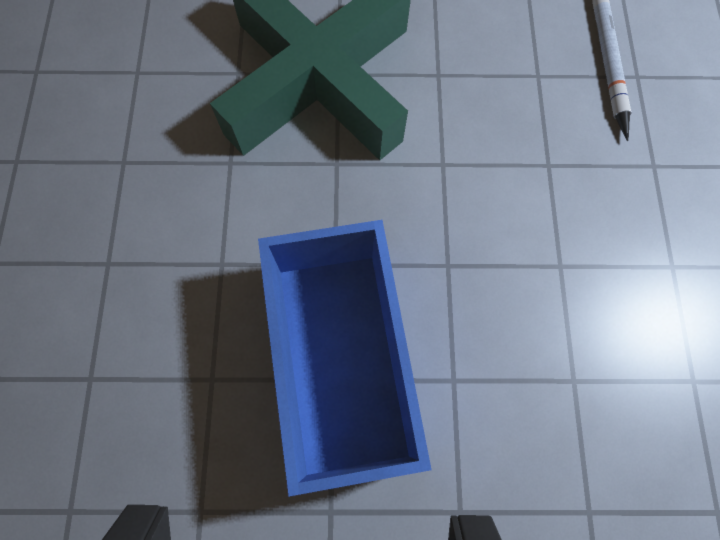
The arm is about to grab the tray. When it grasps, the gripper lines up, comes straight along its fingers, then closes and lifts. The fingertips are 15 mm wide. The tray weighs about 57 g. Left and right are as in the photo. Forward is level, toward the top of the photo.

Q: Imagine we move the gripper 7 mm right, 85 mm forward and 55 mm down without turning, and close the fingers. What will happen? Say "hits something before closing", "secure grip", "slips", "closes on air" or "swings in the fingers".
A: closes on air

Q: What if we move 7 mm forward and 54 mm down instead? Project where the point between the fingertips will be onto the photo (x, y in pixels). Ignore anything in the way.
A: [323, 483]

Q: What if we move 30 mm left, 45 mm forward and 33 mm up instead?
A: [153, 319]

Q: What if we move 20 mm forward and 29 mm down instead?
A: [319, 443]

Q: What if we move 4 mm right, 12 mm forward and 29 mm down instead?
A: [332, 472]

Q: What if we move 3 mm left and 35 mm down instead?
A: [310, 513]

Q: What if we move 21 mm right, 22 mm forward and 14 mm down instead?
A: [390, 437]

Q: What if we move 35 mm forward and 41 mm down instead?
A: [322, 394]
